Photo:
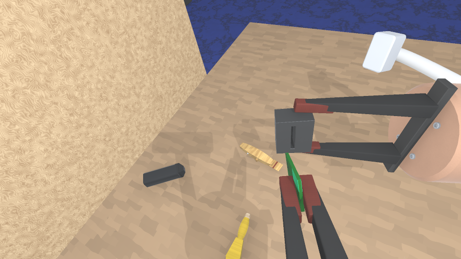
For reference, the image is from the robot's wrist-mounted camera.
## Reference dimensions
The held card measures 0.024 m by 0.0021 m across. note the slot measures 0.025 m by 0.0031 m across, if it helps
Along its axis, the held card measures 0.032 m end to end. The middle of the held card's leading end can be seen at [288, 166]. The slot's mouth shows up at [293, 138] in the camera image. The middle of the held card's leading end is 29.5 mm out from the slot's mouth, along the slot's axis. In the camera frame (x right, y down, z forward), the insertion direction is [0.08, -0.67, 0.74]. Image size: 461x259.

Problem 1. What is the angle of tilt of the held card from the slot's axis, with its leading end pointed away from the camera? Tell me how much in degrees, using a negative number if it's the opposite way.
17

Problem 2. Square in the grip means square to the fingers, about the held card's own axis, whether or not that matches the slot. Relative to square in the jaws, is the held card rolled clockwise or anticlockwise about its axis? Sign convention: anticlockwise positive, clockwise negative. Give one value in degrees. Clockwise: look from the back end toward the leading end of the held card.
5

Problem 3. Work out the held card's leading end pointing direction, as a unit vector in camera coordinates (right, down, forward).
[0.01, -0.39, 0.92]

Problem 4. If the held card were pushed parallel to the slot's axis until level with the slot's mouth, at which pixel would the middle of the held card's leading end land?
[284, 138]
